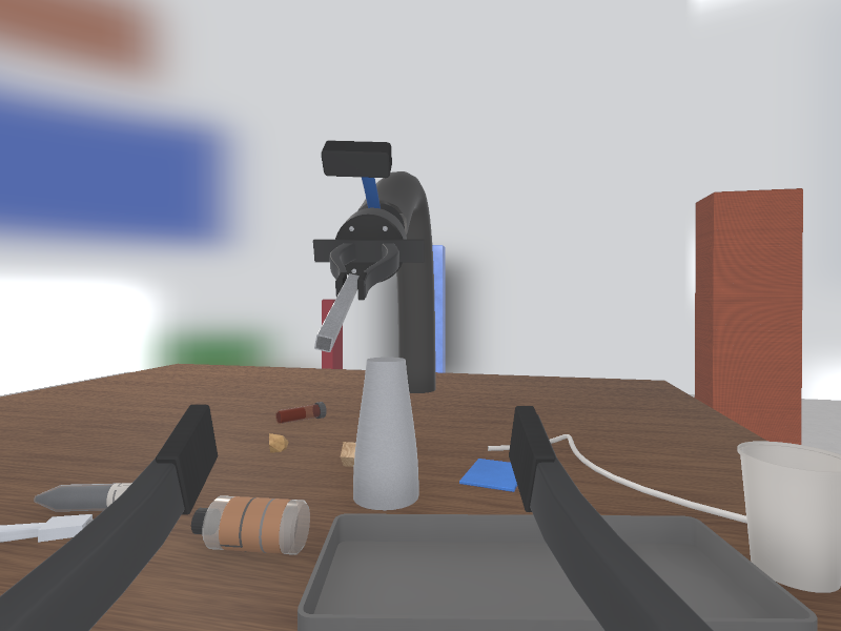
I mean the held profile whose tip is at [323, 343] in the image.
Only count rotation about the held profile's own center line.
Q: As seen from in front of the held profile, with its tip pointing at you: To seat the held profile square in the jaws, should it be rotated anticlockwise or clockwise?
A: Anticlockwise
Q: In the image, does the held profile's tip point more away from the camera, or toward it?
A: Toward
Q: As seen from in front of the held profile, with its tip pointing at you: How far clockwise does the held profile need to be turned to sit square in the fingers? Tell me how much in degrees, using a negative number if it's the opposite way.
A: -14
